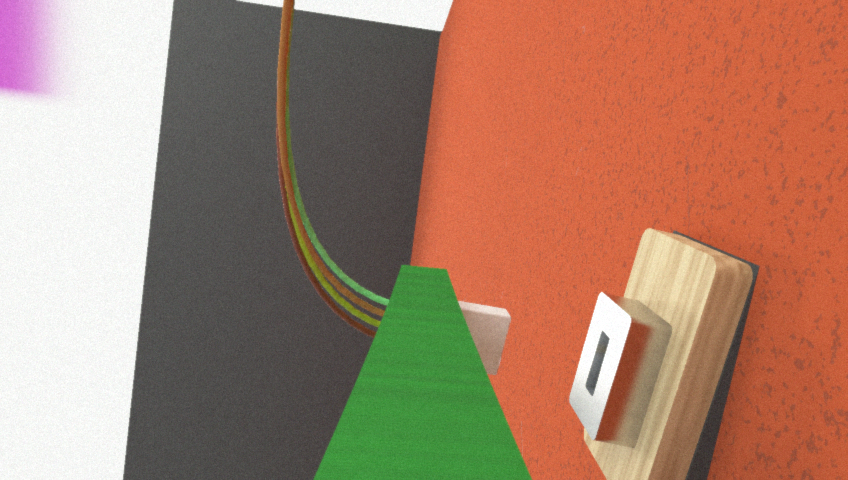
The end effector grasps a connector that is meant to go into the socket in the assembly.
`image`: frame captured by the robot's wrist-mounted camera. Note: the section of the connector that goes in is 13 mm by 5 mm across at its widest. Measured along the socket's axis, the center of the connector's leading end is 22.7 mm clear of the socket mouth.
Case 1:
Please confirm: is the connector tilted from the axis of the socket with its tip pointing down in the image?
no
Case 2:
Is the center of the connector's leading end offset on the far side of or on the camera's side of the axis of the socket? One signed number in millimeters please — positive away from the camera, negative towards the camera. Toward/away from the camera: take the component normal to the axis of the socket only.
-4.8
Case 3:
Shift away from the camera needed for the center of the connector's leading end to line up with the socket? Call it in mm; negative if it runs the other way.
4.8
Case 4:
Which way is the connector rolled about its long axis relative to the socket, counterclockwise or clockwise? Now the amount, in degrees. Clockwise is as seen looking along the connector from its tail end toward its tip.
clockwise, 2 degrees
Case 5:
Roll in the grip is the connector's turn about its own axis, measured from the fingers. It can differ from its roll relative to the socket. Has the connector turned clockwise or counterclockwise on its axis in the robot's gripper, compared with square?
counterclockwise
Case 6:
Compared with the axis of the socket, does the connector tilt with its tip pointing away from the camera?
yes
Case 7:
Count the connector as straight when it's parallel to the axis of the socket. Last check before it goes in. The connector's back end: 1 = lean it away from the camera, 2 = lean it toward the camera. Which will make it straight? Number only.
1
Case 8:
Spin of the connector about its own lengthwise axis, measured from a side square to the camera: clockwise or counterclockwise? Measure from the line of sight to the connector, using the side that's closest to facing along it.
clockwise
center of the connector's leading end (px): [501, 342]
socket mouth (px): [597, 363]
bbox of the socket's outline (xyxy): [584, 329, 610, 397]
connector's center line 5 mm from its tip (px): [478, 338]
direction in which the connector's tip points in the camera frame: [0.97, 0.18, 0.14]
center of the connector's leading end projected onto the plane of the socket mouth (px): [606, 363]
